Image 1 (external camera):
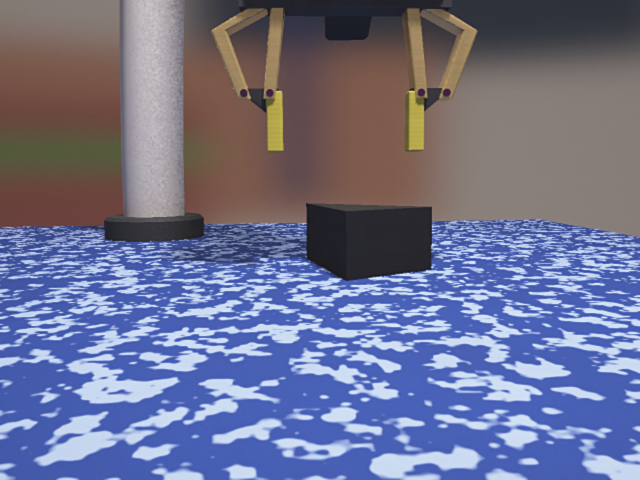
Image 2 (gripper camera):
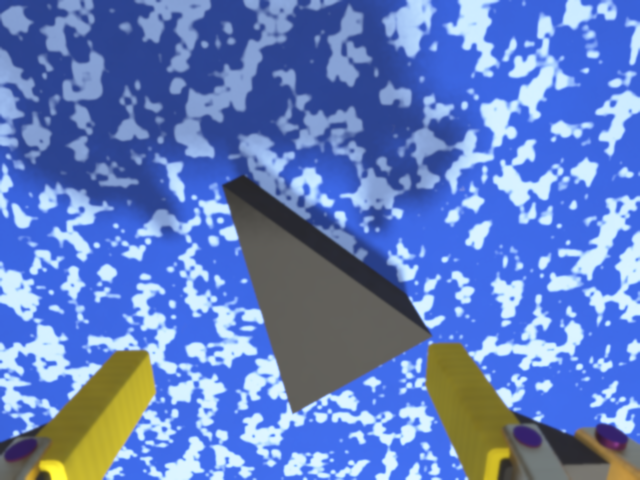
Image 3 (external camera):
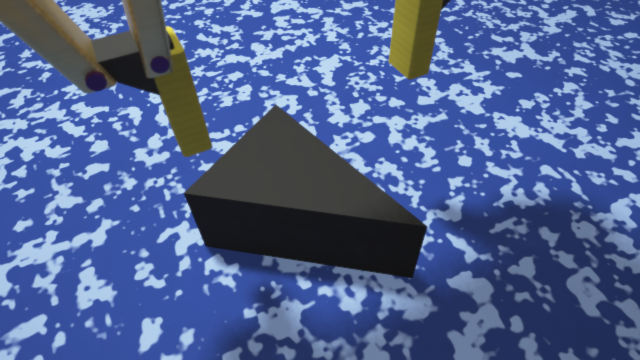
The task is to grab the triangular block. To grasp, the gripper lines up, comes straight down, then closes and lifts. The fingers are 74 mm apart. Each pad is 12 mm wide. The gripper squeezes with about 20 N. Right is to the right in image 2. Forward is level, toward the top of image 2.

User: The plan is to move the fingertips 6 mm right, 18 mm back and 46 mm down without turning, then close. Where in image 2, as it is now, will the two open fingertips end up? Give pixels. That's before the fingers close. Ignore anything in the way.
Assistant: [223, 339] and [403, 335]

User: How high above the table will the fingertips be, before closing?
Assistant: 25 mm

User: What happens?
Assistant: A finger hits the triangular block on the way in.
